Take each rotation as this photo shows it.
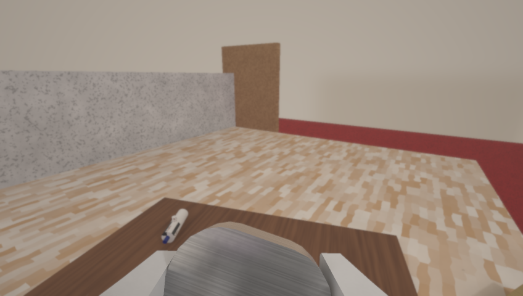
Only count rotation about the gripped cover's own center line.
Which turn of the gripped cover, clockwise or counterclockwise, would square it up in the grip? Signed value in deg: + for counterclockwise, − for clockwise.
16.7
